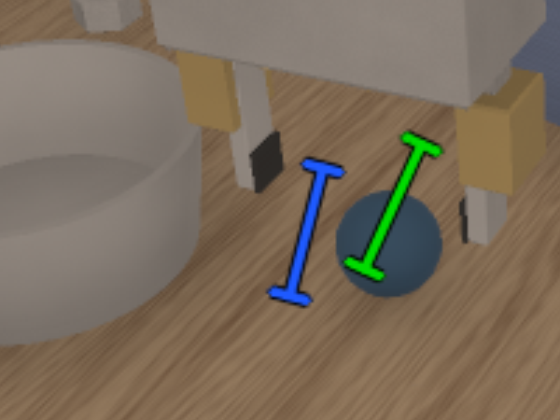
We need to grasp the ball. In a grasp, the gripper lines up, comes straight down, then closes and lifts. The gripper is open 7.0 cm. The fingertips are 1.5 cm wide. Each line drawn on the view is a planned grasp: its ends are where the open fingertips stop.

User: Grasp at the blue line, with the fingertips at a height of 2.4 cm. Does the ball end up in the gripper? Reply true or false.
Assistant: false
